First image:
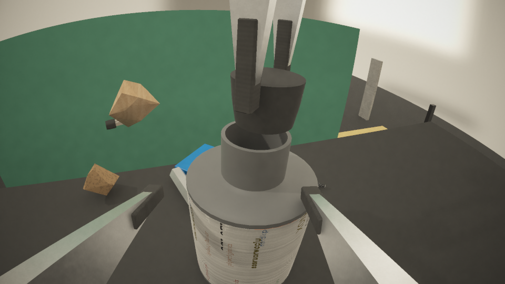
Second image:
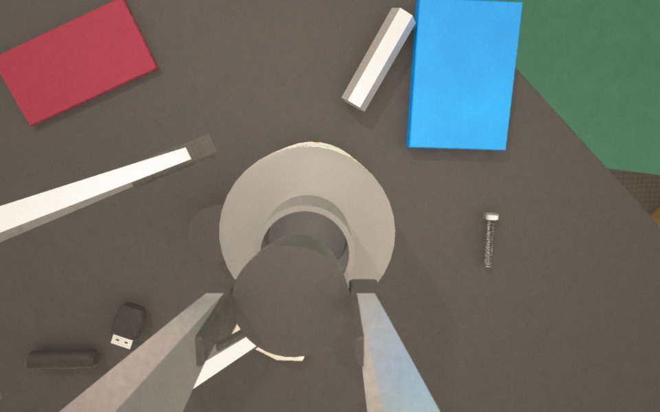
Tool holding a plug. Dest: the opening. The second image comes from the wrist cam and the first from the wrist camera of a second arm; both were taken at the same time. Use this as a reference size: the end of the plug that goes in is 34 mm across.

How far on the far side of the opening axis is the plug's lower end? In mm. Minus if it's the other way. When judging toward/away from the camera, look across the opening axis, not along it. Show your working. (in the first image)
The first image: leading end at (264, 120), opening at (256, 133)
The second image: leading end at (297, 274), opening at (304, 254)
Let g be the gap along the axis, d the offset away from the first image's camera, and s the offset to the right in the first image
s ≈ 3.4 mm
In the first image it looks 7.1 mm out along the axis: 0.89 g + 0.46 d - 0.01 s = 7.1
In the second image it looks -1.5 mm across the axis (right is positive): 0.88 d + 0.48 s = -1.5
Solving: g = 9.9 mm, d = -3.6 mm
Answer: -3.6

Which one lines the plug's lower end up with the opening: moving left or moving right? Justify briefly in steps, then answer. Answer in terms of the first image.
Leading end at (264, 120), opening at (256, 133)
Gap along the axis ≈ 9.9 mm
Pushed straight in, it lands at (262, 137)
Its miss has a component of 6.4 px right
Scale that way ≈ 1.86 px/mm
Offset = 6.4 / 1.86 = 3.4 mm
Answer: left
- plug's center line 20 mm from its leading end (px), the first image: (267, 82)
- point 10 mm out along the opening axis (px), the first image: (258, 116)
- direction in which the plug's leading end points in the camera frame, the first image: [-0.06, 0.86, 0.51]
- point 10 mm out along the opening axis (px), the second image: (303, 263)
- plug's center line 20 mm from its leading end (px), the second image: (292, 298)
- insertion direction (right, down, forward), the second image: [-0.02, -0.19, 0.98]
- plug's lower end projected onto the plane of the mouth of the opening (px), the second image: (299, 265)

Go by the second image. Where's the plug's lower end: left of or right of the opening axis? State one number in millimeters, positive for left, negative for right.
1.4

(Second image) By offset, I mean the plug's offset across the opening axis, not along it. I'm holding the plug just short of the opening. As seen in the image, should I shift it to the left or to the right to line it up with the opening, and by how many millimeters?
To the right, 1.4 mm
